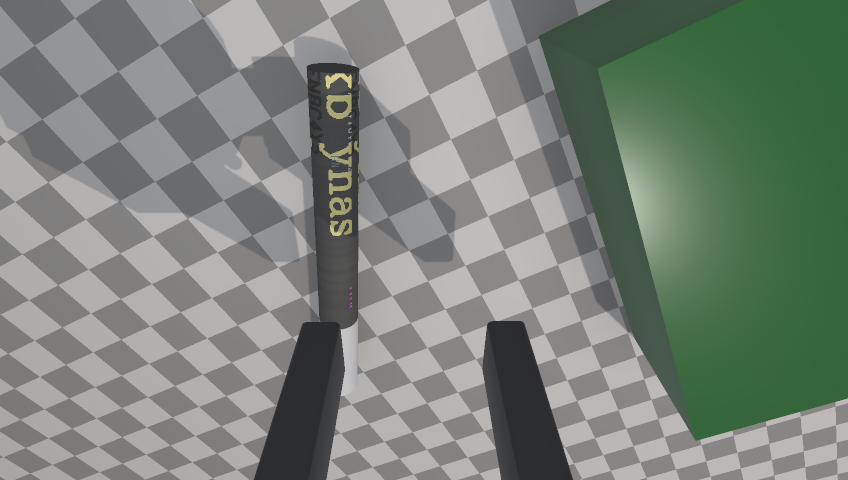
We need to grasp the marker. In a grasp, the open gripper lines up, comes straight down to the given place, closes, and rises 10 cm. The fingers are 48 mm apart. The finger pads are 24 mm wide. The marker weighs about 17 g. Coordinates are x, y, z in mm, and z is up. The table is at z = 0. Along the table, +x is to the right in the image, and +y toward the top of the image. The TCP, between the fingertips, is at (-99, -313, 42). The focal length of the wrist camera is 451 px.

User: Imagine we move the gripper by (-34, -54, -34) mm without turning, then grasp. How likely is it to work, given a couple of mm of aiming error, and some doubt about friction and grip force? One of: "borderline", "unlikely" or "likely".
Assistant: borderline
